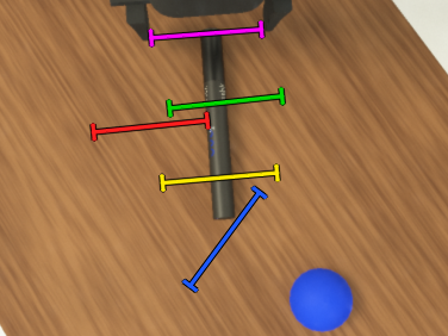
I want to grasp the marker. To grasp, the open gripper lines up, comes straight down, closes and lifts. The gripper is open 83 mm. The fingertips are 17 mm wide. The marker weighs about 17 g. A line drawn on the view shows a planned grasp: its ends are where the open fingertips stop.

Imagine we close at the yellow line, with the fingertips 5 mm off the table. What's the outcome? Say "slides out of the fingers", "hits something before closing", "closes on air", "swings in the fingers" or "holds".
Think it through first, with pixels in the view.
Open fingertips: [162, 182] and [276, 172]
Way in: clear.
The fingers overlap it by 11 mm from their tips.
Width at the pads: 15 mm
Once gripped, the pads press on it head-on.
Weight: about 17 g
Center of mass: [217, 122], 41 mm horizontally from the middle of where it's gripped
The pads can hold that.
Answer: holds
